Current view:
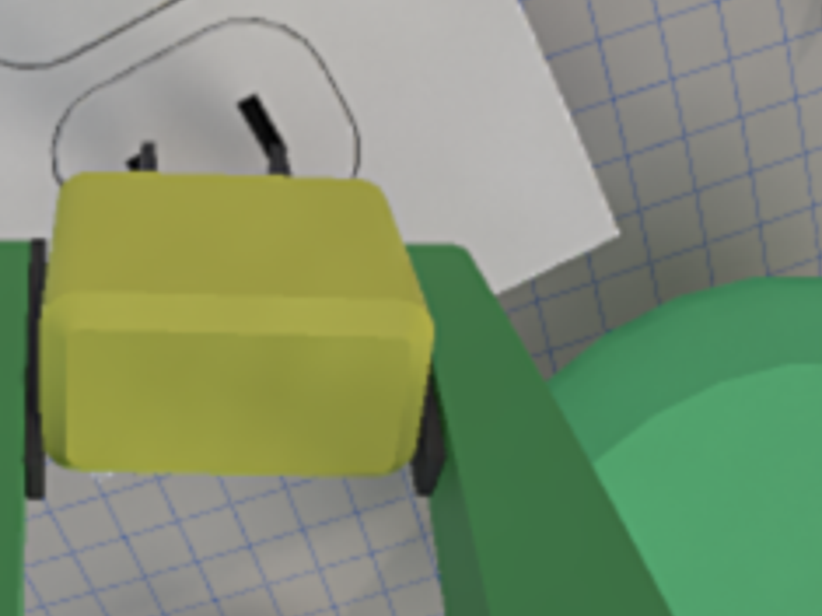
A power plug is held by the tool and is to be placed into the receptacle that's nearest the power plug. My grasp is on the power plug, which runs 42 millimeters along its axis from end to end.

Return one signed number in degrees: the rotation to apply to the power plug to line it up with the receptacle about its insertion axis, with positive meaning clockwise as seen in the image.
-31

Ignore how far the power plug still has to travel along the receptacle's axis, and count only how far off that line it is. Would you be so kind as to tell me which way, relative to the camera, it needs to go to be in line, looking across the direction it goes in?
Toward the camera
